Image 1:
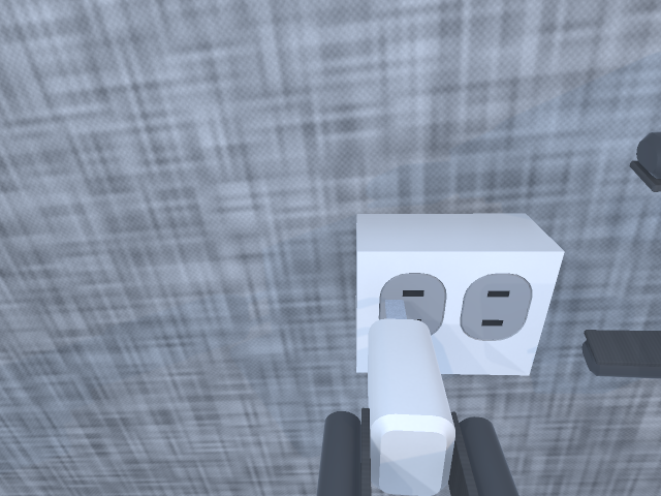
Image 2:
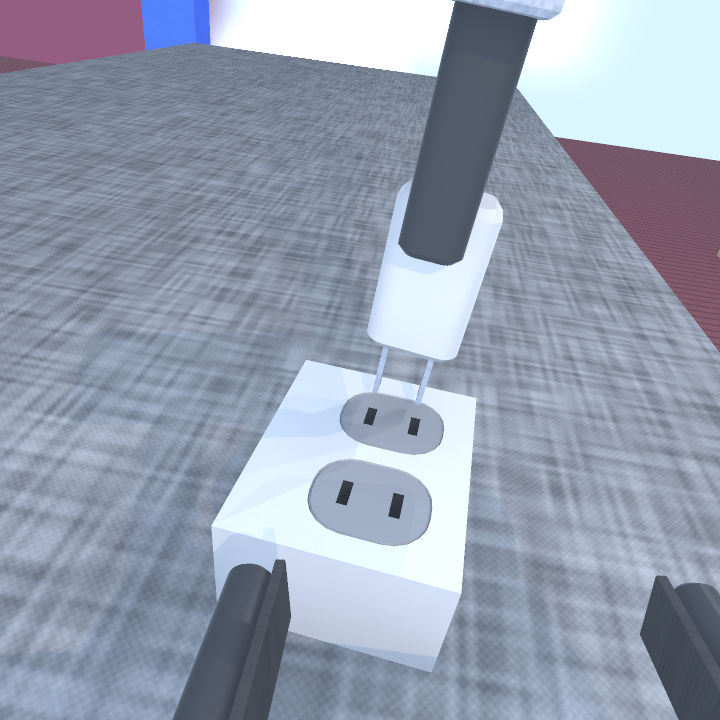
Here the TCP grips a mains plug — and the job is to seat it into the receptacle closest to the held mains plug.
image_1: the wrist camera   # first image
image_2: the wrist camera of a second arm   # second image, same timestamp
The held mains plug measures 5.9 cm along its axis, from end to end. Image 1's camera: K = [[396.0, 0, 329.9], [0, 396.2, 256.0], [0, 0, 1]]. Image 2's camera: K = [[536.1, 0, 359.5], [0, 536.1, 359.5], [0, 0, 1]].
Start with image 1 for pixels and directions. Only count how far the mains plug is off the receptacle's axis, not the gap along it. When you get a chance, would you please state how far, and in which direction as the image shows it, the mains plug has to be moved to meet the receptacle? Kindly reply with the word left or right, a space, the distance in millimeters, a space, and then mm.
right 7.1 mm
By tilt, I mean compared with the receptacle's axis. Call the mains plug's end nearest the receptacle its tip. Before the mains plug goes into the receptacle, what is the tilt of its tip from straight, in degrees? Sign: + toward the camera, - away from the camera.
-4.1°
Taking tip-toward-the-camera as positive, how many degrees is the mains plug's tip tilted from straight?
-4.1 degrees
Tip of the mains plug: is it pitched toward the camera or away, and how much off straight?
Away, 4.1°
